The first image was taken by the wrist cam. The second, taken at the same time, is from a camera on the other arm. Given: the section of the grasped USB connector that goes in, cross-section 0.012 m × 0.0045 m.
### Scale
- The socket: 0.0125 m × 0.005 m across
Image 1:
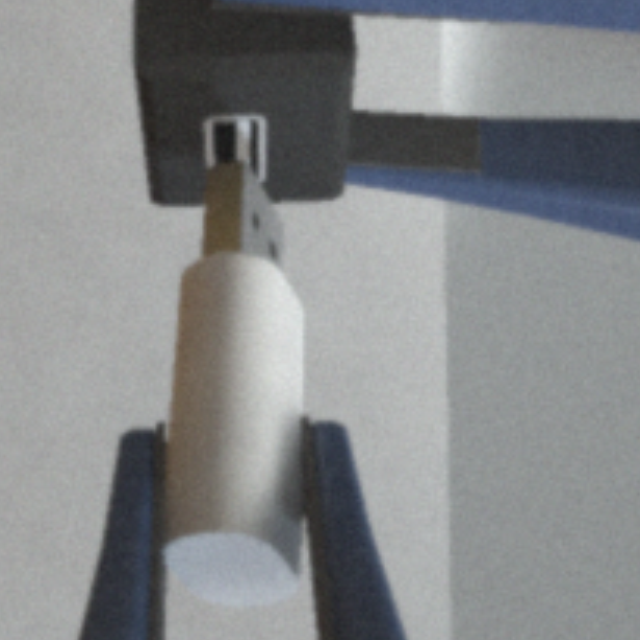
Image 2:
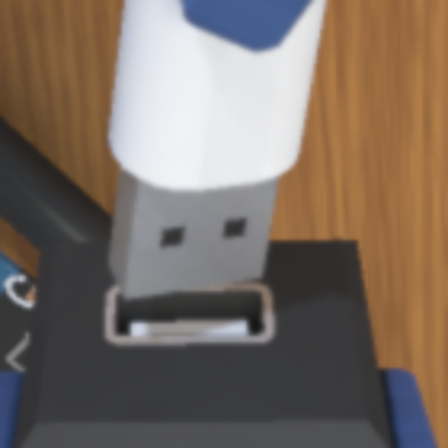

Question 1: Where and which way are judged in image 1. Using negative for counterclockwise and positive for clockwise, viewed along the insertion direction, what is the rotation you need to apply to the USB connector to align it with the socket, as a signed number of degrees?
+20°

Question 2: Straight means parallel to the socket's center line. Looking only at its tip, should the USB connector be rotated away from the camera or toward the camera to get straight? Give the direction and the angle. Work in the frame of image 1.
Toward the camera, 8°

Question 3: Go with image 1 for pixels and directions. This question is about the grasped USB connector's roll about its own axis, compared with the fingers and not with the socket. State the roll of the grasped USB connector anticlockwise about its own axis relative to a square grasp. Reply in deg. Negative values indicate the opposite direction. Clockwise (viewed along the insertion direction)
20

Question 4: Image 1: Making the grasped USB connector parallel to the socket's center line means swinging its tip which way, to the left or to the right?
left

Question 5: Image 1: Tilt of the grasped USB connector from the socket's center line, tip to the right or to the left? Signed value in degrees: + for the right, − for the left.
4

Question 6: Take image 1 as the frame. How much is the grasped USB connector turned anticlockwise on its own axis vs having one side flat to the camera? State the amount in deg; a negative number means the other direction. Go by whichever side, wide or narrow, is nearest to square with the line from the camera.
22

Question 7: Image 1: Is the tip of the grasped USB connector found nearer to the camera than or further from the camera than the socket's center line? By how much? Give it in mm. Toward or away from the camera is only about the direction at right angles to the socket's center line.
0.2 mm further

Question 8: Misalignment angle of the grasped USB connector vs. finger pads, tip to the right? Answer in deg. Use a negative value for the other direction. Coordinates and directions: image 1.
4

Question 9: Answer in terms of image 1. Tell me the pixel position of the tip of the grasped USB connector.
(245, 195)

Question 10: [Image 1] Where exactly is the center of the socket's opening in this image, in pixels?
(235, 151)

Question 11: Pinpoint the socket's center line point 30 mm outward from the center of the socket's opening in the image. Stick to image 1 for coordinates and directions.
(248, 426)

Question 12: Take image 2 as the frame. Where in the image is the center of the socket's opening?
(189, 313)

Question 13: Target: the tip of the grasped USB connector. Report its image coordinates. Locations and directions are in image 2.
(185, 271)

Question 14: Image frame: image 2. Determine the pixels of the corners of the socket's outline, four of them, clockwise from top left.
(115, 291), (262, 290), (265, 335), (113, 337)

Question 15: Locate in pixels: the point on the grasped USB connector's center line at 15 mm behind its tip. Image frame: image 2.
(208, 115)

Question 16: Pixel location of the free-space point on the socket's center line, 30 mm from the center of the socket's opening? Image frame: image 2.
(182, 11)

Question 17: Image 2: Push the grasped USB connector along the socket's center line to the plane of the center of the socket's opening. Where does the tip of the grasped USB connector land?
(186, 321)

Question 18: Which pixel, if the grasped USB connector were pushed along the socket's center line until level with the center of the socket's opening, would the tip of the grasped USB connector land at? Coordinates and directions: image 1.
(243, 151)
